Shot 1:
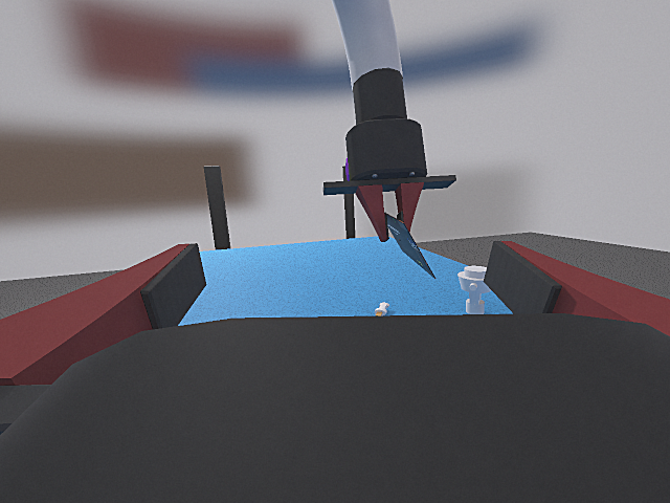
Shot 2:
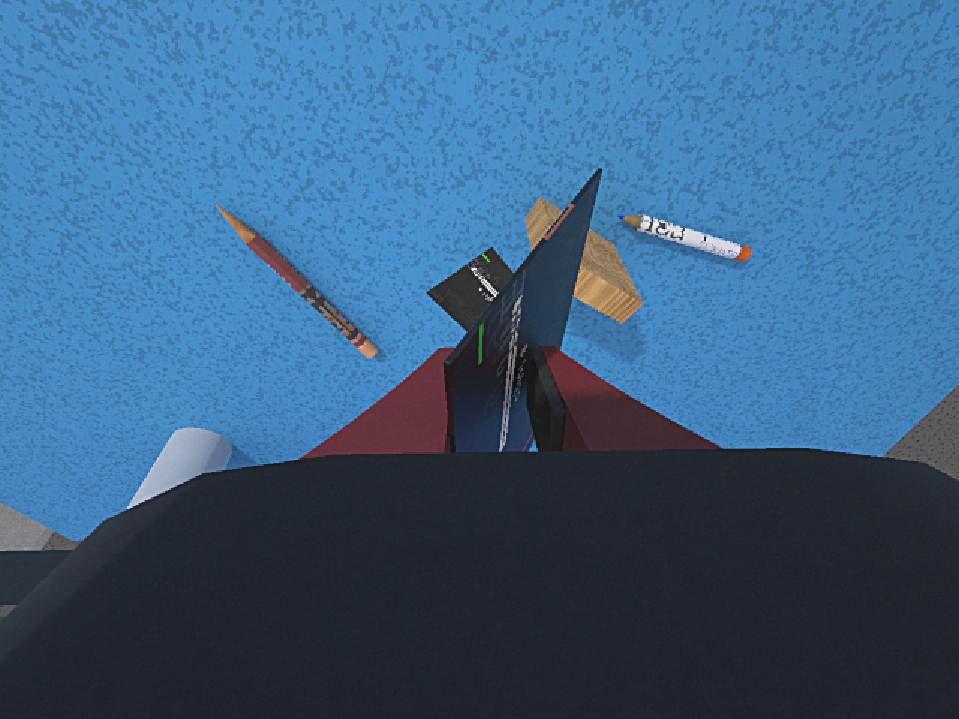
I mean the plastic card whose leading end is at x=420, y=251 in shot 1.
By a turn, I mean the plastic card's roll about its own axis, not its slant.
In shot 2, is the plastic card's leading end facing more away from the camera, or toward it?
Away
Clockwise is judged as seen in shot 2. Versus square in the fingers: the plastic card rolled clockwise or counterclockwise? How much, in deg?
Clockwise, 29.8°
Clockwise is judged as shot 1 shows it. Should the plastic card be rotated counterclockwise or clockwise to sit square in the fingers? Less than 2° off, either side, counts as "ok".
Clockwise
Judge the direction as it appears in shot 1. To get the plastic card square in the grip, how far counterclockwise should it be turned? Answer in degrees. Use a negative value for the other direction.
-29.8
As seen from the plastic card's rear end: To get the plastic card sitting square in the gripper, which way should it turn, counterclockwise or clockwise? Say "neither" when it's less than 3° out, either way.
Counterclockwise
